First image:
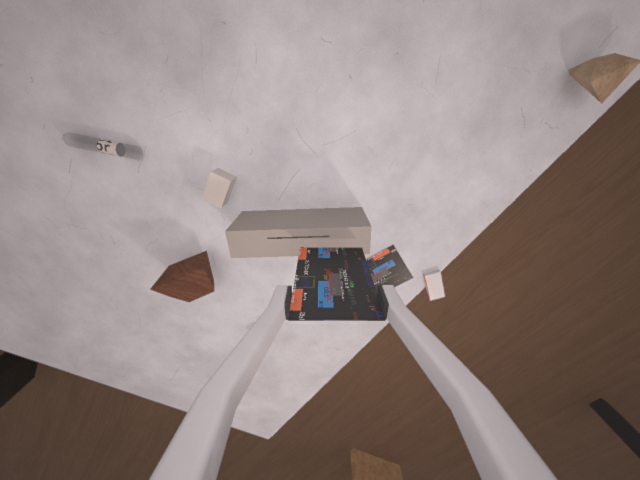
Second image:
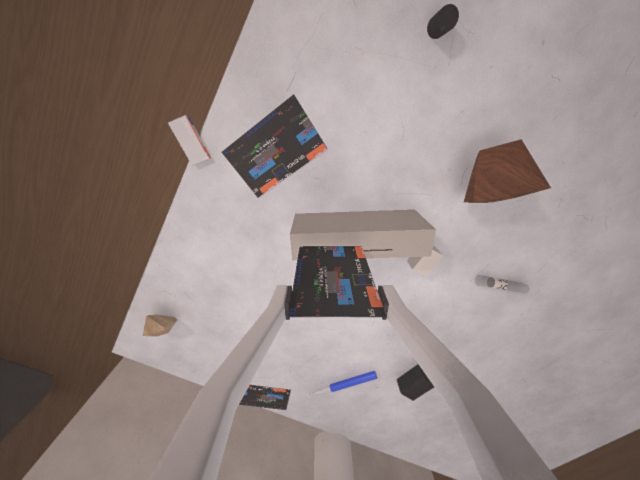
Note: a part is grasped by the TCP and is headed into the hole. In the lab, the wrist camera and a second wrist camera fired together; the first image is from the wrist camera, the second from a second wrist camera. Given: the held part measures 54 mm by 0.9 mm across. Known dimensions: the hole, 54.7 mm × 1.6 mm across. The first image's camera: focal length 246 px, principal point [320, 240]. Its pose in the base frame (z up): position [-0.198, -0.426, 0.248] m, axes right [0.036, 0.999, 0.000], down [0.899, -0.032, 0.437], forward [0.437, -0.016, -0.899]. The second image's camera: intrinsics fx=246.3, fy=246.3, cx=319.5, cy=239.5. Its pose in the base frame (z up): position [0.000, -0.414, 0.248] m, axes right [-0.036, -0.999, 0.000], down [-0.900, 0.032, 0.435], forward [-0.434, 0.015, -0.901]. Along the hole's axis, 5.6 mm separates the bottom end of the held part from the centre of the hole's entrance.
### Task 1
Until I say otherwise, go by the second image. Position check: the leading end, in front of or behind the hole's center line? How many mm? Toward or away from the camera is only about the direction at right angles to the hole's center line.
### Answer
13.4 mm in front
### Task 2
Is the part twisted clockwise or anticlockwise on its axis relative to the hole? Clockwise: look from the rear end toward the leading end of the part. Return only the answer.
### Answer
clockwise
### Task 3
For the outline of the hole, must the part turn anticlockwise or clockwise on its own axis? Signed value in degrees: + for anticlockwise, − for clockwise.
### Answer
2
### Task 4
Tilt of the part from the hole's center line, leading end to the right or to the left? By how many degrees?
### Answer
0 degrees
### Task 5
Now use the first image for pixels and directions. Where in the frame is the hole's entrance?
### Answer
[298, 237]
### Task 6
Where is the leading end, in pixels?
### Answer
[330, 247]
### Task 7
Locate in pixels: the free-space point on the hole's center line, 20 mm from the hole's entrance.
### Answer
[296, 248]
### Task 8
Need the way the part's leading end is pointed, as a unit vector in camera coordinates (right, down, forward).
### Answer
[0.00, -0.44, 0.90]
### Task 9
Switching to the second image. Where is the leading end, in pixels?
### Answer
[330, 246]
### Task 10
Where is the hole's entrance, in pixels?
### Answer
[361, 250]
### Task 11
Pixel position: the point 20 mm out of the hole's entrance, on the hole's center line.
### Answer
[365, 262]
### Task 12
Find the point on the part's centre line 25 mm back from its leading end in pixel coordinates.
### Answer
[332, 261]
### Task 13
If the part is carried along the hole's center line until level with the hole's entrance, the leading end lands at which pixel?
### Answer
[330, 243]
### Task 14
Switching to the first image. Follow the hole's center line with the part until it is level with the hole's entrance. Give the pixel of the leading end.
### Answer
[330, 244]
